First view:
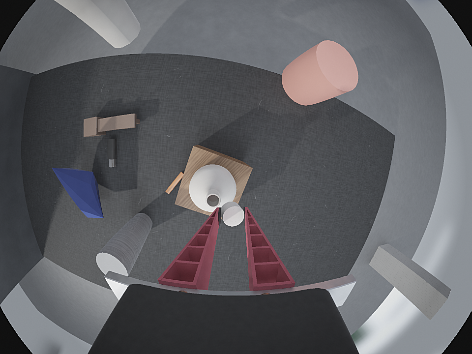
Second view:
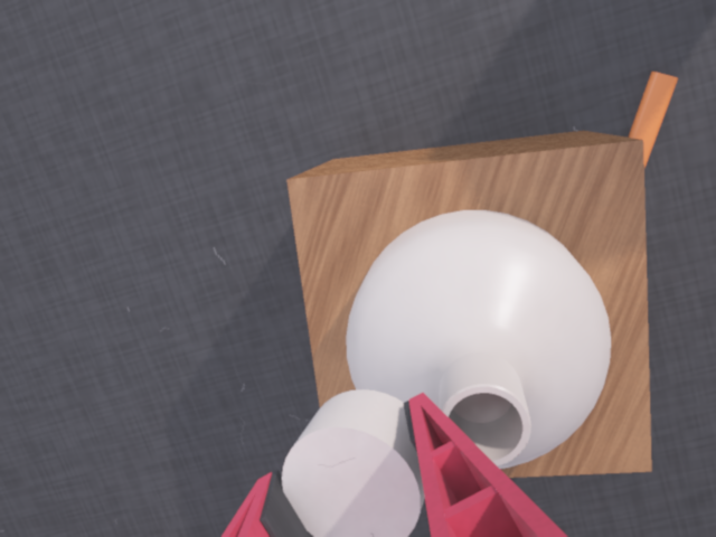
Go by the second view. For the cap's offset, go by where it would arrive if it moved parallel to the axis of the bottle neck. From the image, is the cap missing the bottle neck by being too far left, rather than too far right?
Yes
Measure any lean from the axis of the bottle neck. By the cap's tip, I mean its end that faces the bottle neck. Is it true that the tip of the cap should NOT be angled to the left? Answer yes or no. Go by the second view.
no
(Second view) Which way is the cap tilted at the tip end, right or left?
Right
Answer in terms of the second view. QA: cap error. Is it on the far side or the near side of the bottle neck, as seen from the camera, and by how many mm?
Far side, 0.9 mm
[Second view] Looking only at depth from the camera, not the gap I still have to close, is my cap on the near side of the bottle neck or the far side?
It's on the far side.
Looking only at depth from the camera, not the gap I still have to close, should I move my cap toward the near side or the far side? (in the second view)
Toward the near side.
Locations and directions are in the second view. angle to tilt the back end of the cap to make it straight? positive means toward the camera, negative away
+3°
